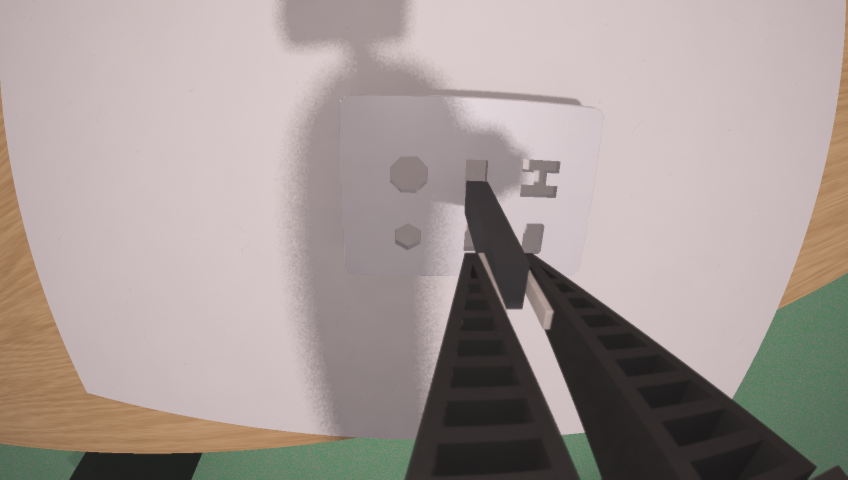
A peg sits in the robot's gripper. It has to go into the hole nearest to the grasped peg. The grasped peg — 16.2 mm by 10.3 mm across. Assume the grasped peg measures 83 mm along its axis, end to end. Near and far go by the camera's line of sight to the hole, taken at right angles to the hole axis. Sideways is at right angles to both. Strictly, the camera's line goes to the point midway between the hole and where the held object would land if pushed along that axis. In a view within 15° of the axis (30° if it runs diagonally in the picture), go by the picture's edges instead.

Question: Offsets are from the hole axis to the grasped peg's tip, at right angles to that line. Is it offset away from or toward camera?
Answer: Away
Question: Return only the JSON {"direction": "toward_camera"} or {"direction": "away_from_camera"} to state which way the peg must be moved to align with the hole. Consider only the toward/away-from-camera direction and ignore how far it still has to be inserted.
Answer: {"direction": "toward_camera"}
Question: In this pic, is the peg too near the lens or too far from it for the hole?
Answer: Too far
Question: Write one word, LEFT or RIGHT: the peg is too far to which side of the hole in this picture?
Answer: LEFT
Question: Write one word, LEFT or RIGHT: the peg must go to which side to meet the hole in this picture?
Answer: RIGHT
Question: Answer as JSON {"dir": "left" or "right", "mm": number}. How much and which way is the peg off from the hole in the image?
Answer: {"dir": "left", "mm": 4.6}
